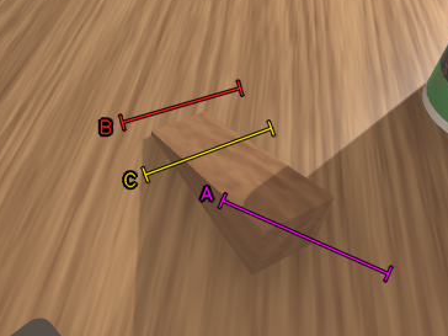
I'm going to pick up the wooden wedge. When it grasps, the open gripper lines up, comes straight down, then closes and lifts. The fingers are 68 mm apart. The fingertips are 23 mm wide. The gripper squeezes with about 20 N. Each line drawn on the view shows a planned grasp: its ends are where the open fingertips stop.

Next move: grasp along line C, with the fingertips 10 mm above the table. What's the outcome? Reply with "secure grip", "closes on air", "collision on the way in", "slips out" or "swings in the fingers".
secure grip
